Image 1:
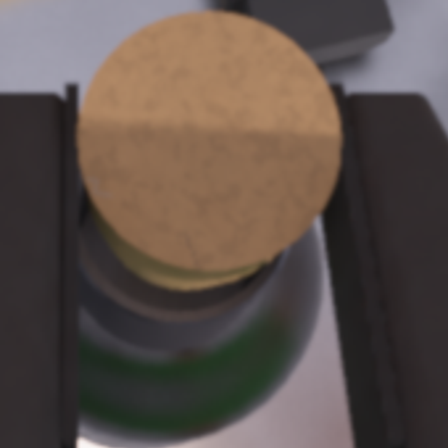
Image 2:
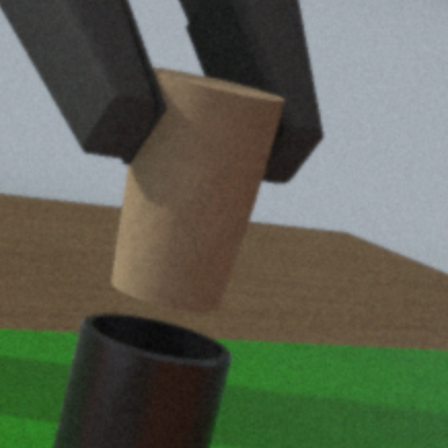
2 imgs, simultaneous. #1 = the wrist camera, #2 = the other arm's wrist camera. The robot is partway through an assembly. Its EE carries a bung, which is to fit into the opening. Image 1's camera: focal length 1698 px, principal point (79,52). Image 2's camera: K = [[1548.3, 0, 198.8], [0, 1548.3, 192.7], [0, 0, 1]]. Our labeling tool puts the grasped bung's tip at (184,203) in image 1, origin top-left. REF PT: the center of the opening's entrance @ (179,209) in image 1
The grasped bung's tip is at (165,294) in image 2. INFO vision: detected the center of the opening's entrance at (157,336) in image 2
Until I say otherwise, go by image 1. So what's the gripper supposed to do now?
It's lined up and straight, so slide it straight in.
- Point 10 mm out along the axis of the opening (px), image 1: (185,193)
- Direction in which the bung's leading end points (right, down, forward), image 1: [0.00, 0.24, 0.97]
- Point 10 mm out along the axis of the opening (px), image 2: (173,271)
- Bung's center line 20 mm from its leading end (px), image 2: (197,161)
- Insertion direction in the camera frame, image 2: [-0.23, 0.96, 0.14]
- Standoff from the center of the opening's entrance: 6.3 mm
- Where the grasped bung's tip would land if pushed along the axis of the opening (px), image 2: (155,336)
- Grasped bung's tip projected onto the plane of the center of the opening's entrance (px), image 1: (180,213)
